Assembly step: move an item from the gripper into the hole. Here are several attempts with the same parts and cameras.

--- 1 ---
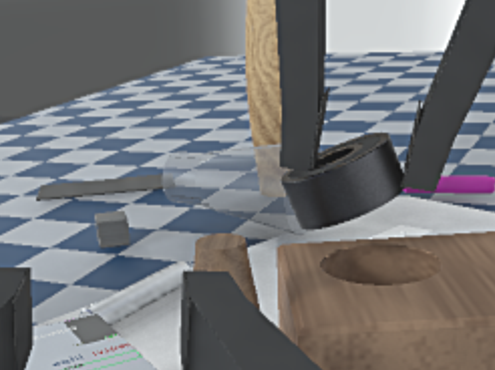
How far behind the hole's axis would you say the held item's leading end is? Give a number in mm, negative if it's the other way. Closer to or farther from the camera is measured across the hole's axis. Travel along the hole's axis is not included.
9.1
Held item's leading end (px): (352, 204)
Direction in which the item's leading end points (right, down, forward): [0.42, 0.86, 0.29]

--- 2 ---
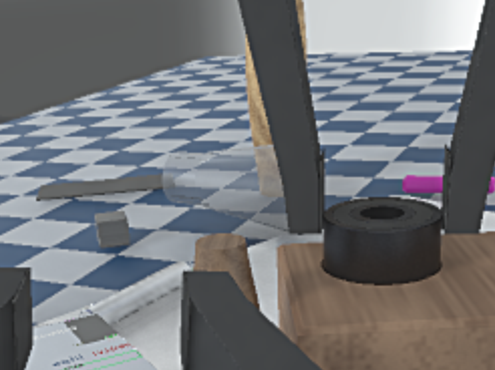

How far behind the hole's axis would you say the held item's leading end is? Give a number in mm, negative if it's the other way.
0.0
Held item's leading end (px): (380, 262)
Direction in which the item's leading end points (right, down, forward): [0.08, 0.91, 0.42]

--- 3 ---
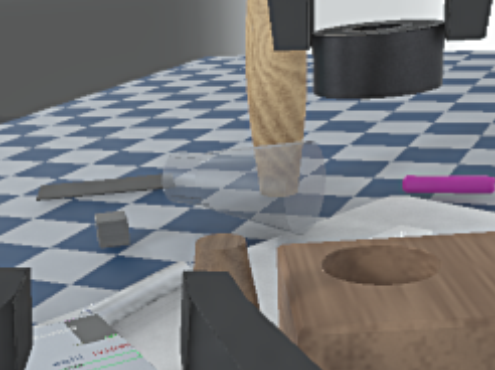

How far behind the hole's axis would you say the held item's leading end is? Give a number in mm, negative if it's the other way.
-4.1
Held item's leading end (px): (376, 87)
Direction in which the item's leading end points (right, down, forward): [0.10, 0.91, 0.41]

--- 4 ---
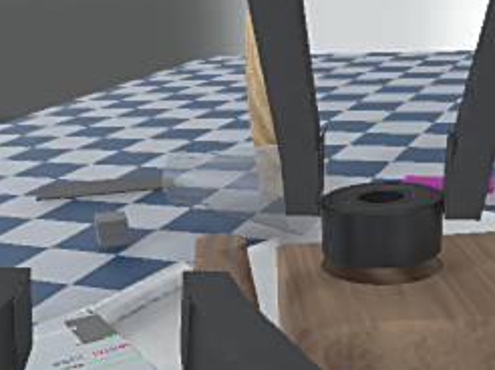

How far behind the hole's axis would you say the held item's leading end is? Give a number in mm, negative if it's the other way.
-4.1
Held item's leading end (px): (381, 248)
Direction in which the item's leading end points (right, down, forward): [0.11, 0.91, 0.40]

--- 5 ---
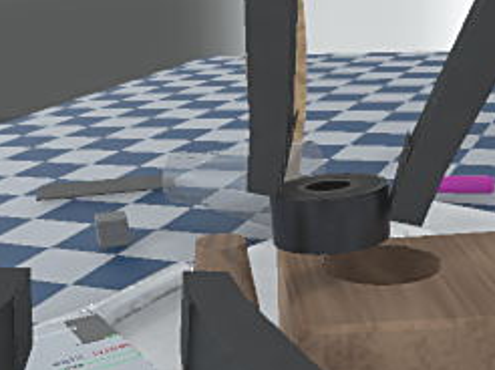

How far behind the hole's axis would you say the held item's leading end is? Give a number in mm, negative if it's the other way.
-4.1
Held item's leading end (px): (330, 237)
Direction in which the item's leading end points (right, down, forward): [0.12, 0.92, 0.36]

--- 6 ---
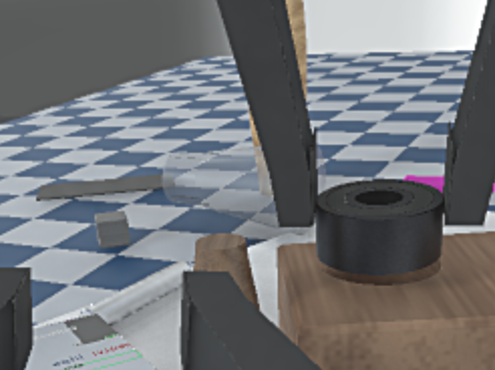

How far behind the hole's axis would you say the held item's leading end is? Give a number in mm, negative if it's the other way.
-17.0
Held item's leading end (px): (377, 251)
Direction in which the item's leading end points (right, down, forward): [0.10, 0.89, 0.45]

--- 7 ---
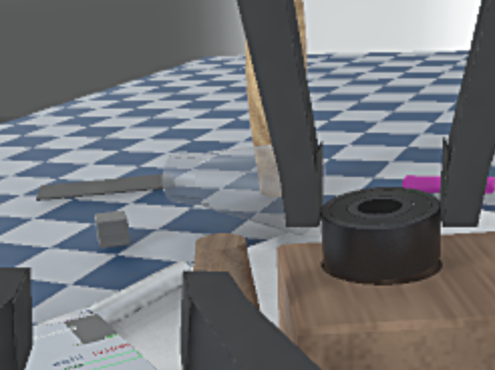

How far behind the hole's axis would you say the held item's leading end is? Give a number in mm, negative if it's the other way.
-0.1
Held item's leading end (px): (380, 255)
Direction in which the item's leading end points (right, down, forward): [0.15, 0.87, 0.46]
